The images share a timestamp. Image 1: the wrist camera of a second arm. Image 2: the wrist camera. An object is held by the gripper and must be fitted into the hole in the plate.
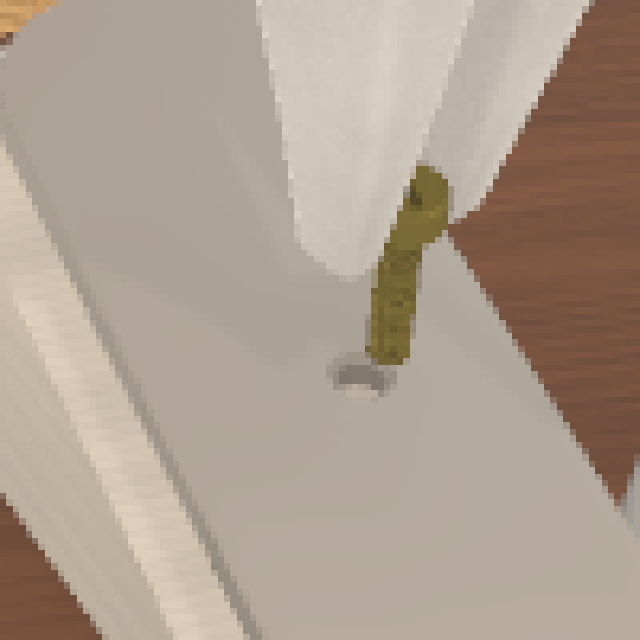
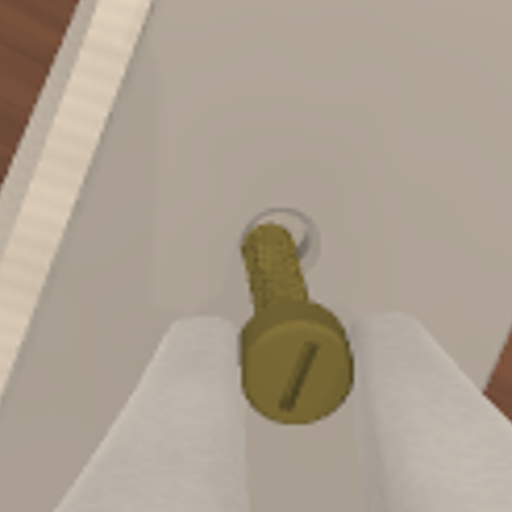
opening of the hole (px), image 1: (361, 375)
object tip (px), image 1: (387, 351)
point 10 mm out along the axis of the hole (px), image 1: (374, 294)
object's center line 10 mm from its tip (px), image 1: (397, 270)
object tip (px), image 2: (268, 246)
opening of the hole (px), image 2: (280, 244)
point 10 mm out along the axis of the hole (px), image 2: (289, 305)
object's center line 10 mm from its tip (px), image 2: (282, 308)
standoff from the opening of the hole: 3.6 mm
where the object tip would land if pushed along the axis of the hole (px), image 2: (265, 226)
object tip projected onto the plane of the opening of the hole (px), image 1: (383, 379)

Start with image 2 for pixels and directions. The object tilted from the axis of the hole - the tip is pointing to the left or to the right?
left

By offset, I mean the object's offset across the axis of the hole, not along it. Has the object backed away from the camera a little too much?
No

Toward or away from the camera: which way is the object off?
Toward the camera

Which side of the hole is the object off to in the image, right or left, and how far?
Left, 0.9 mm
